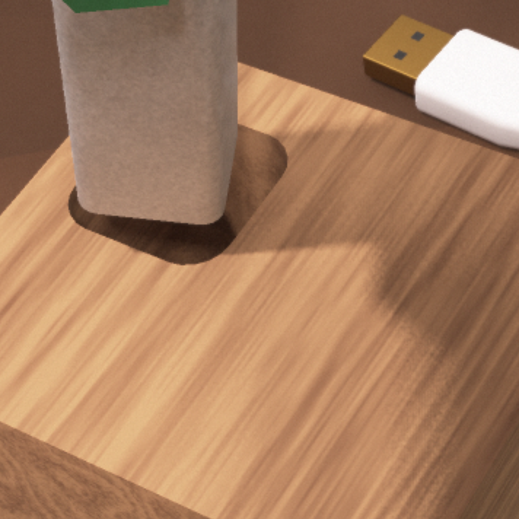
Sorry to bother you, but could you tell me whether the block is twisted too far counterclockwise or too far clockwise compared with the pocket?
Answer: Counterclockwise

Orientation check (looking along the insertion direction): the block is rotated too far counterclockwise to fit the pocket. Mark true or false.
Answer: True

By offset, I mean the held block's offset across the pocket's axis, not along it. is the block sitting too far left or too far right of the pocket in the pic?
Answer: too far left

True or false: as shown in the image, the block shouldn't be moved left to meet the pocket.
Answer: True

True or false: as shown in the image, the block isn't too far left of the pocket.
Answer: False

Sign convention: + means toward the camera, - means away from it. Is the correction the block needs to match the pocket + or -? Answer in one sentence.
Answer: The correction is -.

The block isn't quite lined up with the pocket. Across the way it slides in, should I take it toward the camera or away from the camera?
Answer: away

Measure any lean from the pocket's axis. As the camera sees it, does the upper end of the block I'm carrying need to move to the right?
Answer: No

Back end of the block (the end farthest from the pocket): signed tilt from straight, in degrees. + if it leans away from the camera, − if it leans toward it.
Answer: -4°

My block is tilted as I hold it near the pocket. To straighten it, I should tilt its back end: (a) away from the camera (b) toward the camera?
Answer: a
